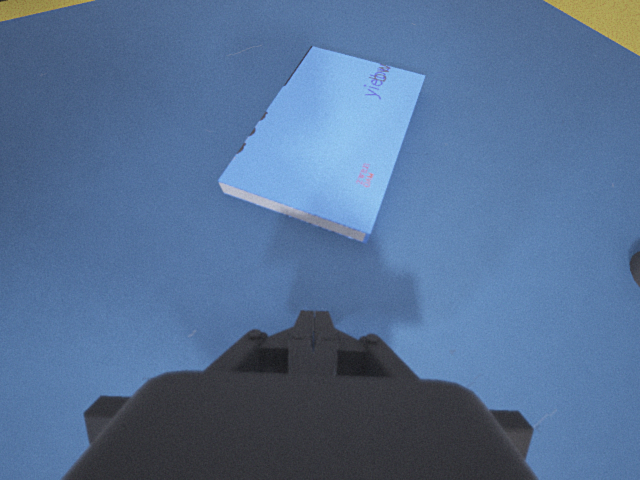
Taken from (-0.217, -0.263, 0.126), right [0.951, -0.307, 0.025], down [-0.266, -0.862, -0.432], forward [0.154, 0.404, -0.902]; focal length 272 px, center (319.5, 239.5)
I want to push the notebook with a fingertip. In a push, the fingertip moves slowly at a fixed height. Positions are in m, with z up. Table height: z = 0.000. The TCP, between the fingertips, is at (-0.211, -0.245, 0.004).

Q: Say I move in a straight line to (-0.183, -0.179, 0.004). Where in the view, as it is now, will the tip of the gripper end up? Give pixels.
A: (326, 188)

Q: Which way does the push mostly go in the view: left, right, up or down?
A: up

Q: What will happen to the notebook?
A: It slides along with almost no turn.
